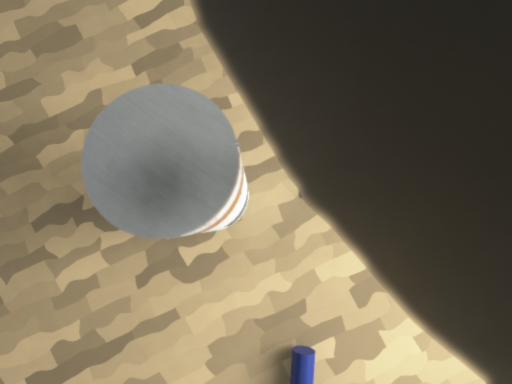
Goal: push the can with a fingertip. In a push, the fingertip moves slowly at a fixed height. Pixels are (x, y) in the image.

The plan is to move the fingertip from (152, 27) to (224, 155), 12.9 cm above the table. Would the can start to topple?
Yes.
